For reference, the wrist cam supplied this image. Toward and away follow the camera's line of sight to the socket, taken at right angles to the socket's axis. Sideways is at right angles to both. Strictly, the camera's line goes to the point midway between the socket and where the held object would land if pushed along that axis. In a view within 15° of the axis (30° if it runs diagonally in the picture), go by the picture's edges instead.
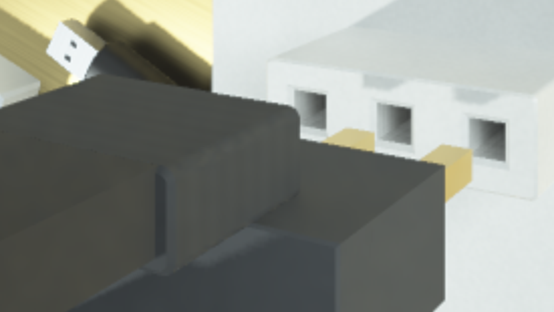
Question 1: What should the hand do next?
It's lined up and straight, so slide it straight in.
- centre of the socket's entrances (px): (392, 125)
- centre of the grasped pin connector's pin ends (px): (360, 144)
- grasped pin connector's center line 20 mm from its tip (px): (280, 193)
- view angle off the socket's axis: 28 degrees
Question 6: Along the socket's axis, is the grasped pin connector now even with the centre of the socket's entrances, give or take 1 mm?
no
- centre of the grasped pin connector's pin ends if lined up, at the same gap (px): (360, 144)
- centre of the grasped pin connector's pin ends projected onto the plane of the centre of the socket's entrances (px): (392, 125)
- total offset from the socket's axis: 0.0 mm
